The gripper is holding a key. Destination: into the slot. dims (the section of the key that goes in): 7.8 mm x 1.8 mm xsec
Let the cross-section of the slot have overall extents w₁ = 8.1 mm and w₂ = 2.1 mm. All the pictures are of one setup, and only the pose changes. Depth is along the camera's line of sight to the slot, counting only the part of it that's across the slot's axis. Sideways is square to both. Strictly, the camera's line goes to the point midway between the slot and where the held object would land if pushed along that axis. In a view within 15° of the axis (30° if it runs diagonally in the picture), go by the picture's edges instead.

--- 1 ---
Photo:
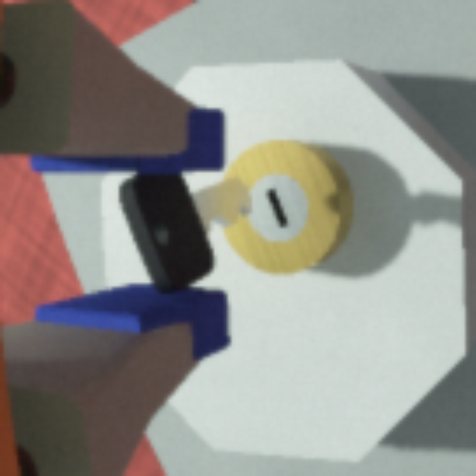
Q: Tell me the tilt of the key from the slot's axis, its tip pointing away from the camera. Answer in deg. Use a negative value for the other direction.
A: 3
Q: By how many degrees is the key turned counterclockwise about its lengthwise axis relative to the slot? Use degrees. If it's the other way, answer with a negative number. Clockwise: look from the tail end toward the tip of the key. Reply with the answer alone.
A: -3
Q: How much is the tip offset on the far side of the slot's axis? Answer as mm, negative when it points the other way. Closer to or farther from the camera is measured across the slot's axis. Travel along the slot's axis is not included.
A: 1.9
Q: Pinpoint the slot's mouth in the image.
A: (277, 208)

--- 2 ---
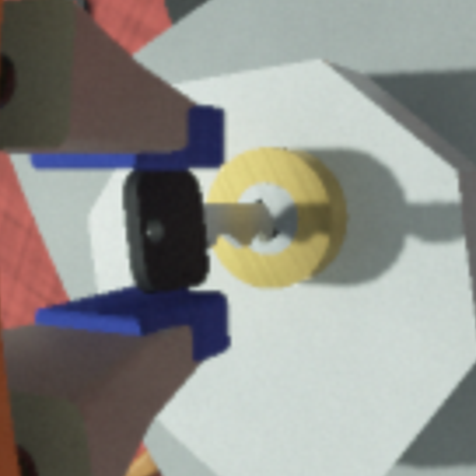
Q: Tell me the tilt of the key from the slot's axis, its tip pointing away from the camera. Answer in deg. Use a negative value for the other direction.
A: -3
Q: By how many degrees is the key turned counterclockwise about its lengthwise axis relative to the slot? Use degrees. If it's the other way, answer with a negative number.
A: -22
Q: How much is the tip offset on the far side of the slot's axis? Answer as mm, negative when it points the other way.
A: -1.2
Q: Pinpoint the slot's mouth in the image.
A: (266, 218)

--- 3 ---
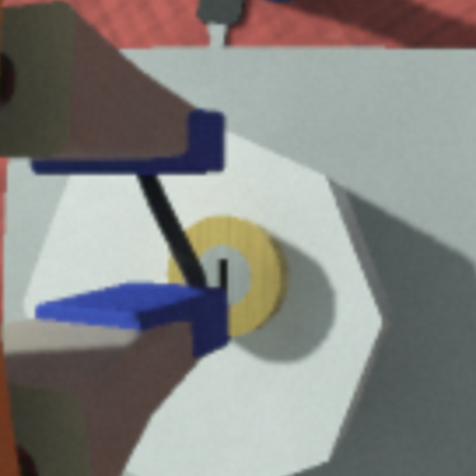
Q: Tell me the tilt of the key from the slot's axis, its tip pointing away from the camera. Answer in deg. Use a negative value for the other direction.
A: 17
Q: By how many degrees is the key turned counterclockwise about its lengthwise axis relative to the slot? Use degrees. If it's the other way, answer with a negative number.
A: 31
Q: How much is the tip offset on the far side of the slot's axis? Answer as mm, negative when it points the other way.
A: -0.4
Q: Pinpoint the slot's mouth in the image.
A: (222, 276)

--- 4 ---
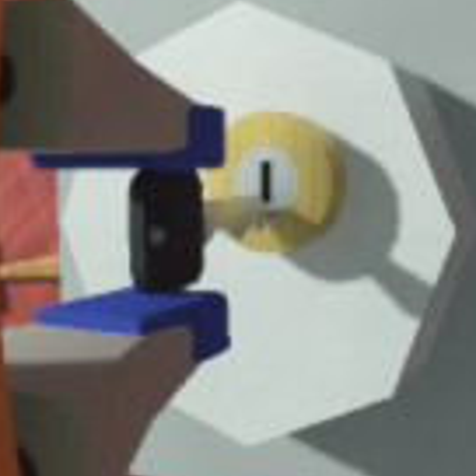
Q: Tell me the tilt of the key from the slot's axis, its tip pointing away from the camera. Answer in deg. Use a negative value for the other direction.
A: -1
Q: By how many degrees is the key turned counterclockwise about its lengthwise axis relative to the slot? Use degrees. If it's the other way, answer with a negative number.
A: 0
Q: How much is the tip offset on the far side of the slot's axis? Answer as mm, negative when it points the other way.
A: 0.8
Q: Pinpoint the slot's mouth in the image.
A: (265, 181)

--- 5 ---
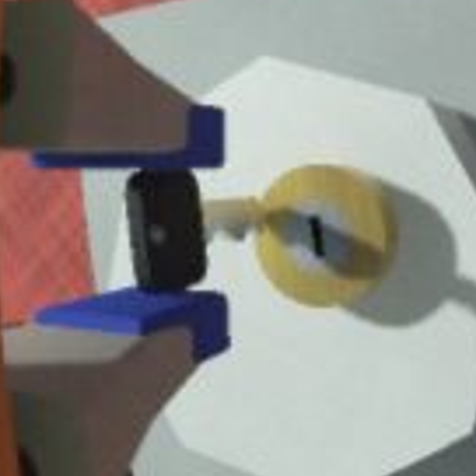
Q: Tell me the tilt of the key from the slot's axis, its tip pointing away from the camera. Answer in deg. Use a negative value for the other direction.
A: 0
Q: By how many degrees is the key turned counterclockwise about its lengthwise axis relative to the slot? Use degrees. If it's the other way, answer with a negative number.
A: -1
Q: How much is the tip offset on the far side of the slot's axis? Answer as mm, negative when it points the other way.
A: 10.5
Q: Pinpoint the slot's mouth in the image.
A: (317, 236)

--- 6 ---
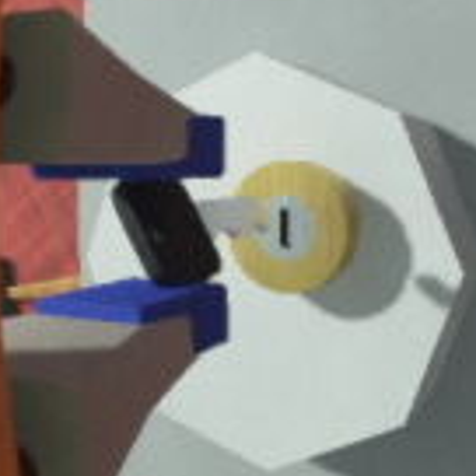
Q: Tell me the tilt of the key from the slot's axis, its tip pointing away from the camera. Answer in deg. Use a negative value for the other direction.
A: -1
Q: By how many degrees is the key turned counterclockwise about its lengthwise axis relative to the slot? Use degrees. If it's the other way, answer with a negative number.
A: 31
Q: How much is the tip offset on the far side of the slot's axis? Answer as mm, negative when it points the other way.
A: -1.1
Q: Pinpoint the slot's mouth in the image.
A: (284, 227)

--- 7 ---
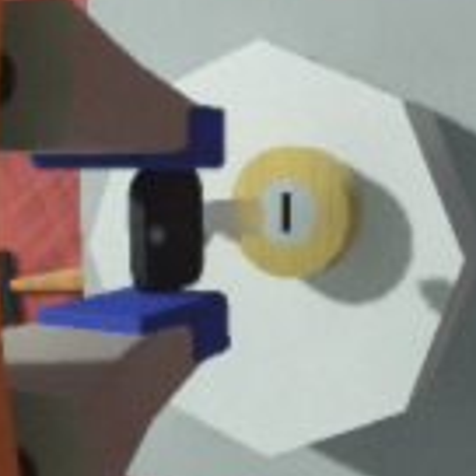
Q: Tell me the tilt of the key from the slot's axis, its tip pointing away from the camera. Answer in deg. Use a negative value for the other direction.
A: 0
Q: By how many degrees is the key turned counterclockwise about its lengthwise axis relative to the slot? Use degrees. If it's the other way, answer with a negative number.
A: 0
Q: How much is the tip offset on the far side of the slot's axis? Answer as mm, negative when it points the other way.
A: 0.0
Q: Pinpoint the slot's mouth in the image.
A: (286, 212)

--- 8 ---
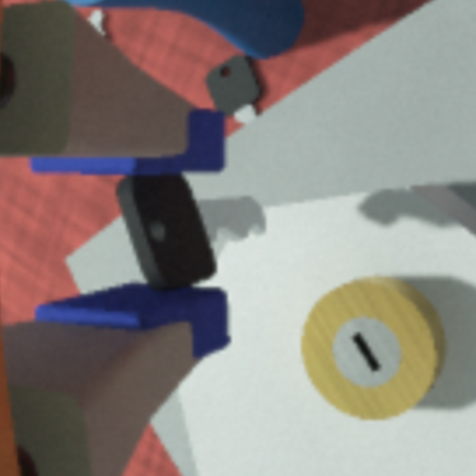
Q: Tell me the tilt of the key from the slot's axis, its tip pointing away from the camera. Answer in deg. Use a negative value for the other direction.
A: 0
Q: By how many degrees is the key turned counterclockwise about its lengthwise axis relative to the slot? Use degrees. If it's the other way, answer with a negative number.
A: -10
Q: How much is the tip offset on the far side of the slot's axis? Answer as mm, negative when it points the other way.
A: 9.7
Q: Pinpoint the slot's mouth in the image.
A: (366, 352)
